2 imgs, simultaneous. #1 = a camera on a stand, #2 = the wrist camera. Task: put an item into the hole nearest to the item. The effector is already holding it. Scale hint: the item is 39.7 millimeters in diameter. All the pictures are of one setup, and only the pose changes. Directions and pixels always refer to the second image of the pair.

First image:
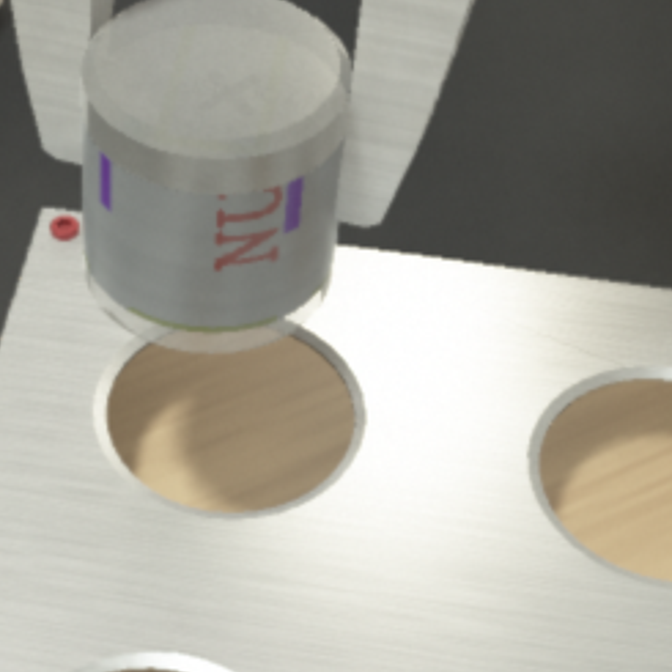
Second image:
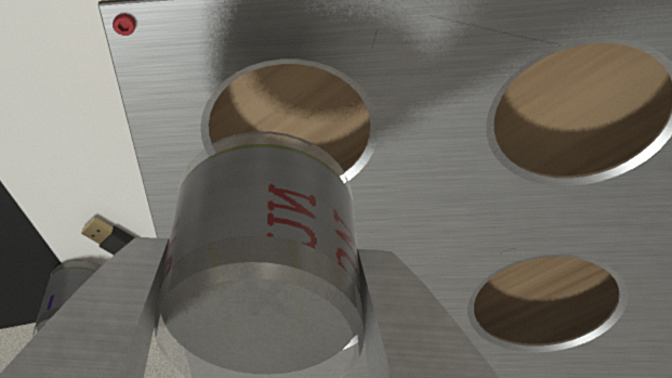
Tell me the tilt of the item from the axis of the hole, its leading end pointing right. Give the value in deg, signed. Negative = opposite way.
0.0
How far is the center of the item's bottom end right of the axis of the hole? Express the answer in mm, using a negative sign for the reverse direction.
-5.5

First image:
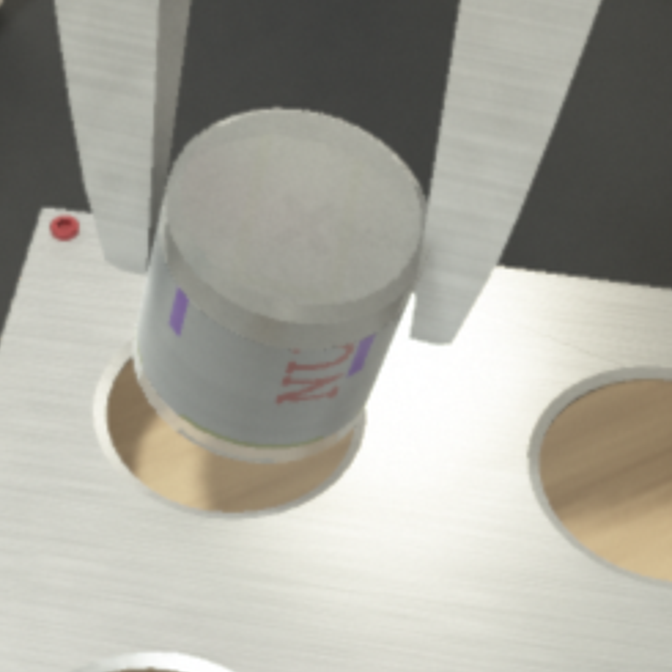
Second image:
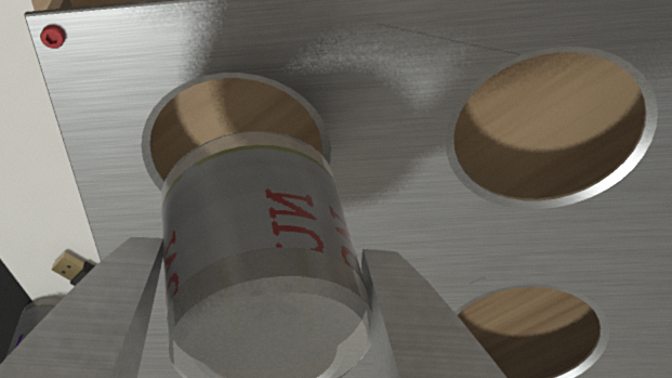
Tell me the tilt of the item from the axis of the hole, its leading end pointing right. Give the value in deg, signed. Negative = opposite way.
-9.8
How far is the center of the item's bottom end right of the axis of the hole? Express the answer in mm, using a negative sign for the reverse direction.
+3.5
